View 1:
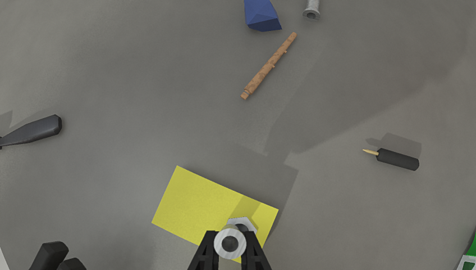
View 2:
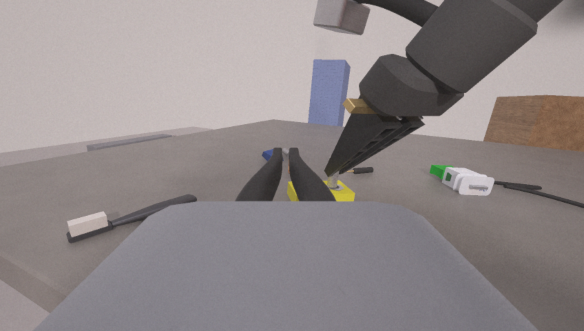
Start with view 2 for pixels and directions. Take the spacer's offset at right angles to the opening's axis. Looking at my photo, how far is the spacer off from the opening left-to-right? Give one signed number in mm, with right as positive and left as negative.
-3.5 mm
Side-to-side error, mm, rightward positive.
-3.5 mm
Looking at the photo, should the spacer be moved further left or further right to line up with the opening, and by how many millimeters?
Further right, 3.5 mm
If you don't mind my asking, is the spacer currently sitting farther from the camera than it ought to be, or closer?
closer
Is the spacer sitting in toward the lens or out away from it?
in
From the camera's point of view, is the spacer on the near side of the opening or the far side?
The near side.
